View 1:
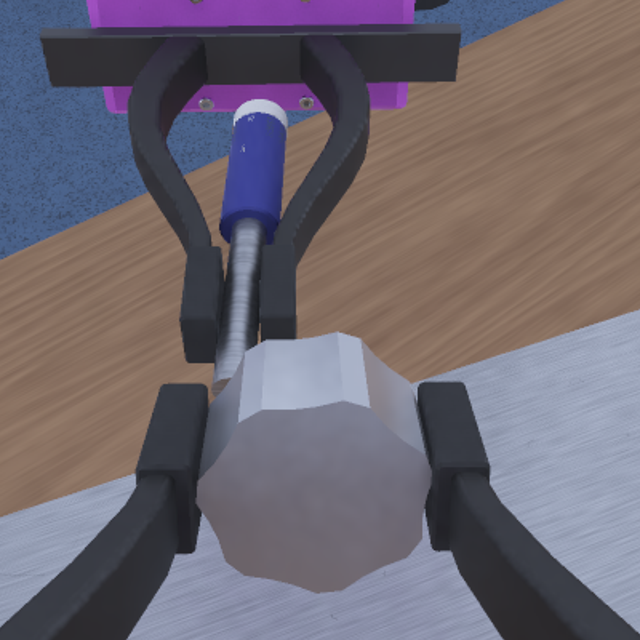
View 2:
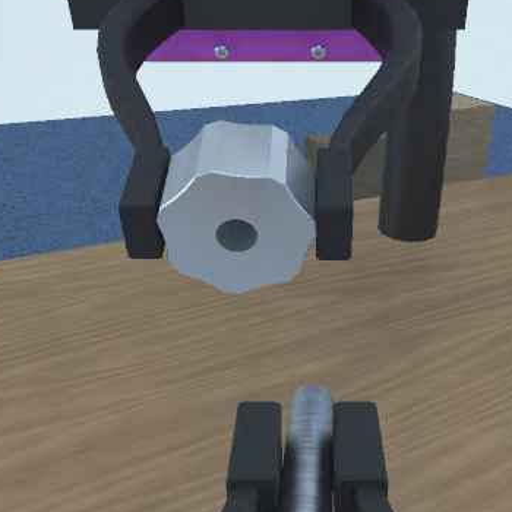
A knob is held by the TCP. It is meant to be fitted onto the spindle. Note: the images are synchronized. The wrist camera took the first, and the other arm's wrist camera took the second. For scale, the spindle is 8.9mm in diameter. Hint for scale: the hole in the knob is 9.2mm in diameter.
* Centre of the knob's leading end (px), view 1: (313, 421)
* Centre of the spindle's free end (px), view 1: (232, 391)
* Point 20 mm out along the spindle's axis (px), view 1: (223, 474)
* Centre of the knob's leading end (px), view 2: (236, 236)
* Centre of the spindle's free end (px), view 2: (312, 404)
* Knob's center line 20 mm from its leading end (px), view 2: (242, 182)
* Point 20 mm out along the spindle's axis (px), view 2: (315, 357)
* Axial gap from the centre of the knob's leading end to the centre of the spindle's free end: 26.1 mm
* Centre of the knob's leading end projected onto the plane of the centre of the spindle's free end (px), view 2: (219, 281)
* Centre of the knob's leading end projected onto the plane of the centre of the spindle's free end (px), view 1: (315, 307)
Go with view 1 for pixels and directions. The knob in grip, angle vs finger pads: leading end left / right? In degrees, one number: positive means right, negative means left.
-1
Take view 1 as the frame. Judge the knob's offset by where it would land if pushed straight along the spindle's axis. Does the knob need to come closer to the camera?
No.
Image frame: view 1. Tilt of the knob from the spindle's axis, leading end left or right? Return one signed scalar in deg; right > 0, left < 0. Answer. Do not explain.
-1
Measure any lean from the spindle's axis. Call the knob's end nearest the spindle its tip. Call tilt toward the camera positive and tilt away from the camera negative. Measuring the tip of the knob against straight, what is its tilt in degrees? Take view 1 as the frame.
-20°
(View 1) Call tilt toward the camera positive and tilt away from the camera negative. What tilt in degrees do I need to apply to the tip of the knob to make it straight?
+20°
